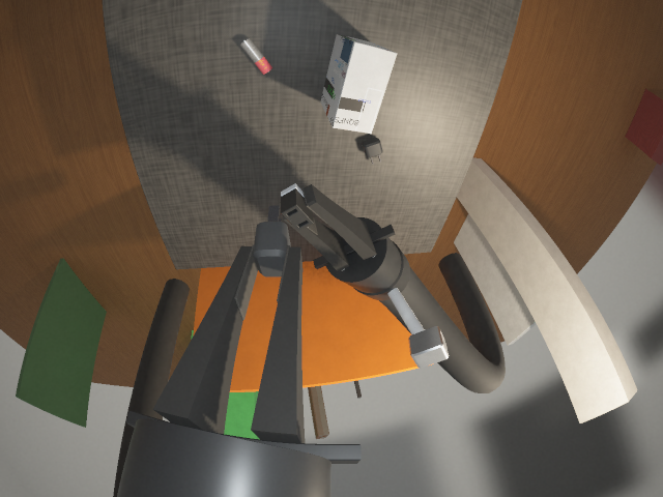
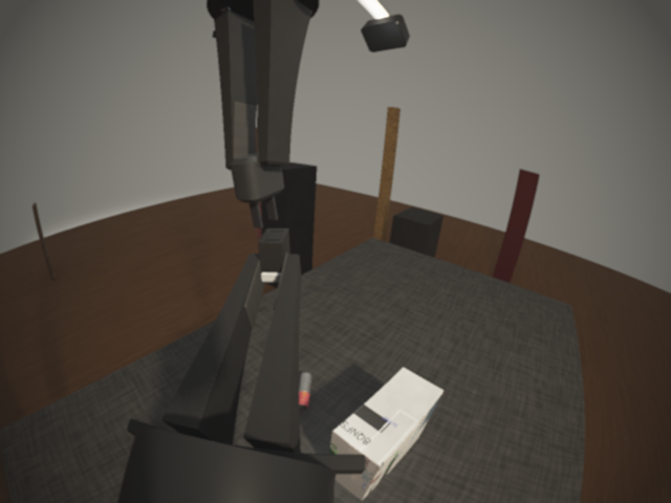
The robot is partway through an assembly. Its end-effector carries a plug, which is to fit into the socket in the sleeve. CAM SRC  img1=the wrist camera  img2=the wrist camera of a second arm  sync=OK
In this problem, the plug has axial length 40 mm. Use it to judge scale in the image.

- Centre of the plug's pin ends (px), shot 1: [275, 212]
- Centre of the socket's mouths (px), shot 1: [297, 218]
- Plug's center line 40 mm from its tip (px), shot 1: [271, 266]
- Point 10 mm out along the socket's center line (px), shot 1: [298, 229]
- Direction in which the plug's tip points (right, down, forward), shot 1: [-0.06, -0.81, 0.58]
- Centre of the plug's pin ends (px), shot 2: [266, 223]
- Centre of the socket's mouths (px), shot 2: [273, 234]
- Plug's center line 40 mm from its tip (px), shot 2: [254, 155]
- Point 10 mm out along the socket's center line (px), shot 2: [272, 216]
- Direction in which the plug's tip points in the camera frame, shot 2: [0.08, 0.89, 0.45]
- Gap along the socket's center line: 1.4 mm
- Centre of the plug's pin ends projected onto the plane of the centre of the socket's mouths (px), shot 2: [266, 225]
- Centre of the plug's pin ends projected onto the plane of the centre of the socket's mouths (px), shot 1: [275, 211]

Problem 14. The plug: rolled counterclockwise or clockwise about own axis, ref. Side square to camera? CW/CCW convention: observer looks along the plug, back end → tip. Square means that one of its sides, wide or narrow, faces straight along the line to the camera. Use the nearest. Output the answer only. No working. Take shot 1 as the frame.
Counterclockwise

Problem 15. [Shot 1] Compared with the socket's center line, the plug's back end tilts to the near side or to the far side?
Far side

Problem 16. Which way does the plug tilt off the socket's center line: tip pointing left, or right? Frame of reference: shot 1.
Right

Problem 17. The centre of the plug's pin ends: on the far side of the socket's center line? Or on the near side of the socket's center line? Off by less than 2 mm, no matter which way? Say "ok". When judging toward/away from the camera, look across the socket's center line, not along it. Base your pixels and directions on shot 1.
Near side

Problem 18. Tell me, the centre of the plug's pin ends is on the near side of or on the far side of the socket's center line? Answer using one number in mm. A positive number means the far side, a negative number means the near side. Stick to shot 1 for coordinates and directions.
-6.7

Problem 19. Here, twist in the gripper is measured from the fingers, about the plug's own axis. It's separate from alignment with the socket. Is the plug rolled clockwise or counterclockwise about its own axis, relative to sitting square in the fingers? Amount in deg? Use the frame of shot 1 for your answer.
Clockwise, 1°

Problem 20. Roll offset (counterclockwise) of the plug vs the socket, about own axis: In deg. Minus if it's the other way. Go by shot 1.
-30
